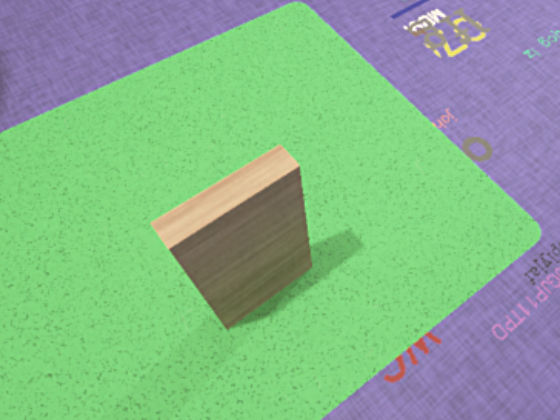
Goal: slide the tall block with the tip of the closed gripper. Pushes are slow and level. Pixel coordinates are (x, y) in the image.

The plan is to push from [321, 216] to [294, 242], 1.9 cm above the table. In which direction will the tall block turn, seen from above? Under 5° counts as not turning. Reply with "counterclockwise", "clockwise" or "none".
none
